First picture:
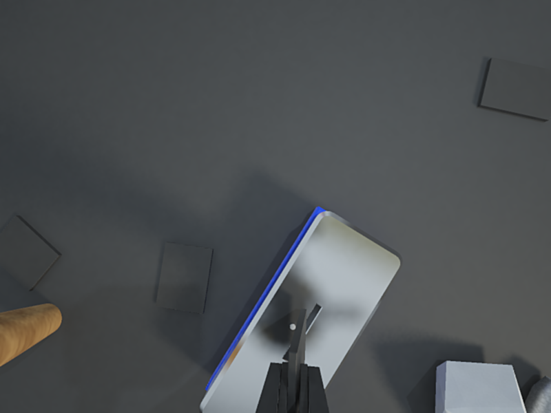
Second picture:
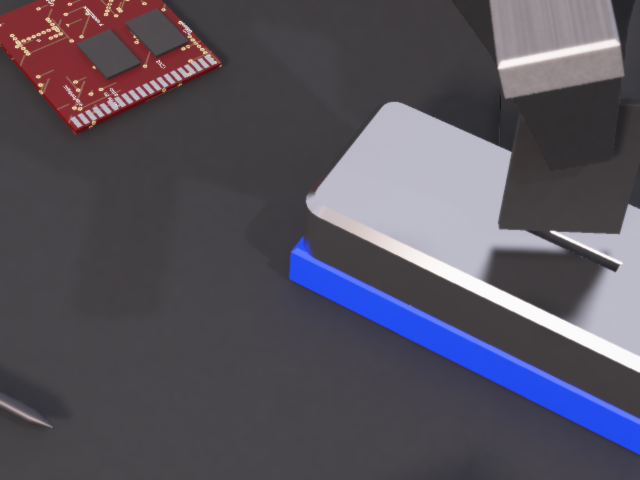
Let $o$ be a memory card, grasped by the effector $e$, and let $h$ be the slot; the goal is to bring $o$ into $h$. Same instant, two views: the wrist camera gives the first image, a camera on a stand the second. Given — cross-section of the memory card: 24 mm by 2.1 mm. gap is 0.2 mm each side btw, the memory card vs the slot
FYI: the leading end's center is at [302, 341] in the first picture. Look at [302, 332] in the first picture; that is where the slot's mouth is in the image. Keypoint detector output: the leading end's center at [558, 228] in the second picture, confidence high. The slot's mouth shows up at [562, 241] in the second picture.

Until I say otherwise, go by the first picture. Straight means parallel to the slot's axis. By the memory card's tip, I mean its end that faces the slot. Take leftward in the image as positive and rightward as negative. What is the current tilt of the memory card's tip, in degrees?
-8°
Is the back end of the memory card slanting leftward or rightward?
It slants leftward.
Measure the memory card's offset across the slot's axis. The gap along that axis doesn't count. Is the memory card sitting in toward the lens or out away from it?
out
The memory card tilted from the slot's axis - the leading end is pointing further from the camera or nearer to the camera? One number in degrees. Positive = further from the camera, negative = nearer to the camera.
1
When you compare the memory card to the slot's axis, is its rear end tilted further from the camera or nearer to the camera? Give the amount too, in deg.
nearer, 1°
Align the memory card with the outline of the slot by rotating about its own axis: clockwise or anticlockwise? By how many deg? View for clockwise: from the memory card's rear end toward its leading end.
clockwise, 30°
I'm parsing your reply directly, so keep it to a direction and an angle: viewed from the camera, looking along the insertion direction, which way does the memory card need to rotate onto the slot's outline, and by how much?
clockwise 30°
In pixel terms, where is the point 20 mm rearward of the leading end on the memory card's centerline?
[296, 373]
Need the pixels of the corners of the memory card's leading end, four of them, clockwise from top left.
[301, 308], [306, 308], [304, 375], [298, 374]
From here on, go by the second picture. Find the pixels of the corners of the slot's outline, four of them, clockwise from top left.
[509, 212], [620, 263], [616, 271], [504, 220]
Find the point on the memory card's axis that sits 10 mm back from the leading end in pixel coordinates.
[567, 190]
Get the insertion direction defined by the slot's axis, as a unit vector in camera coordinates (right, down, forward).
[-0.05, 0.63, 0.77]
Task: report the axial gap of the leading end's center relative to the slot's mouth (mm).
4 mm
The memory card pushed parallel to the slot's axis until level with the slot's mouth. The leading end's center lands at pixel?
[554, 241]
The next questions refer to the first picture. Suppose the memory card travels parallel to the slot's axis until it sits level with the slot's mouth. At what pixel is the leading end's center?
[302, 336]
